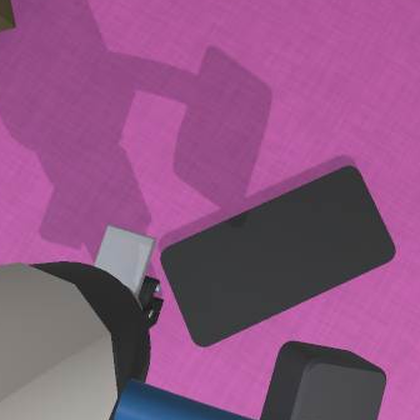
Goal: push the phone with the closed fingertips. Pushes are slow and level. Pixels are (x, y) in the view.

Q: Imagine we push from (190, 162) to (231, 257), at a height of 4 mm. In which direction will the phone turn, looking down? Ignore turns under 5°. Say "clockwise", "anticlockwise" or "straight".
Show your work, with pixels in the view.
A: In the view, it goes mostly down.
The center of mass is at (278, 254).
The push's line passes left of the center of mass.
Pushing down, left of the center of mass, turns it counterclockwise.
Answer: anticlockwise
